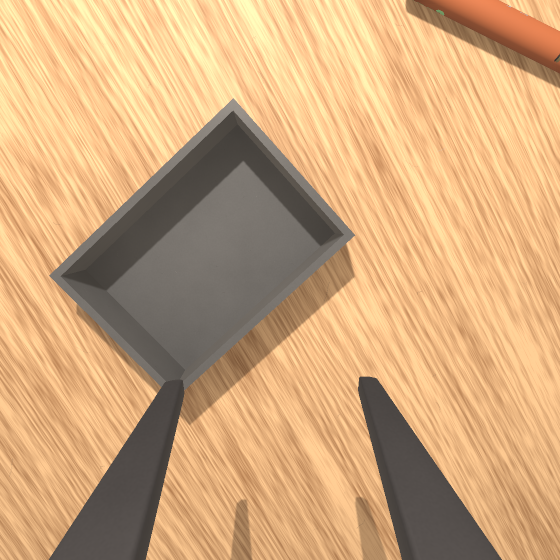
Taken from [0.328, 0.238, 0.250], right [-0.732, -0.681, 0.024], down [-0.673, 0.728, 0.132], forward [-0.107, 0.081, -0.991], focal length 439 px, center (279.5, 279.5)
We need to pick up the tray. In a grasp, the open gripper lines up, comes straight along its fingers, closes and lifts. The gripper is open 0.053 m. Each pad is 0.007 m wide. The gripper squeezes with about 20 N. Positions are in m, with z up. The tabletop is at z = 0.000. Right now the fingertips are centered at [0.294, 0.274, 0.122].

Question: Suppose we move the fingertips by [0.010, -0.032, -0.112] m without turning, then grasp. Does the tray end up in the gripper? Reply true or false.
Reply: true

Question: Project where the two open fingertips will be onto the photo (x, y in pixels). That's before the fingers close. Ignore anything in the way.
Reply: [247, 256] and [344, 255]

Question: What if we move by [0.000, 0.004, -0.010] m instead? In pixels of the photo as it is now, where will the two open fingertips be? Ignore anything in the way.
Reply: [180, 384] and [343, 381]

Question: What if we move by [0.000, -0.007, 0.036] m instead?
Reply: [173, 425] and [414, 420]
